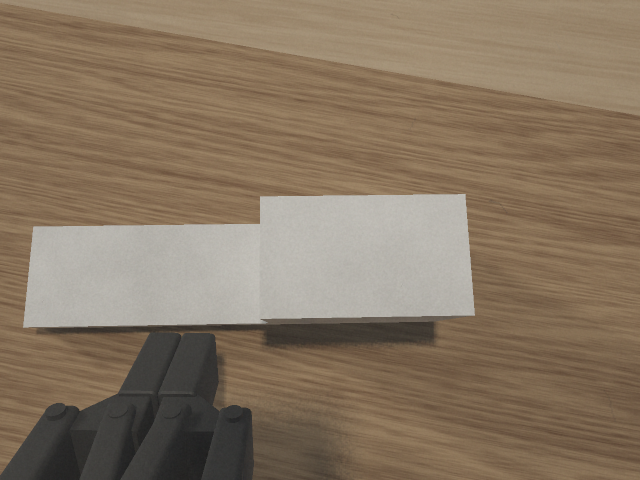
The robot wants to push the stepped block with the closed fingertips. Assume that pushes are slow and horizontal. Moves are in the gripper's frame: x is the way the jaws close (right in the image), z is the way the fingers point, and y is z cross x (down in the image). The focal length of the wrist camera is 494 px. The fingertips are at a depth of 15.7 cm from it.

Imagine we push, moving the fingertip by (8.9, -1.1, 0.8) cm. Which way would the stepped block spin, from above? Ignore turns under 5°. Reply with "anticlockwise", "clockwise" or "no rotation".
no rotation
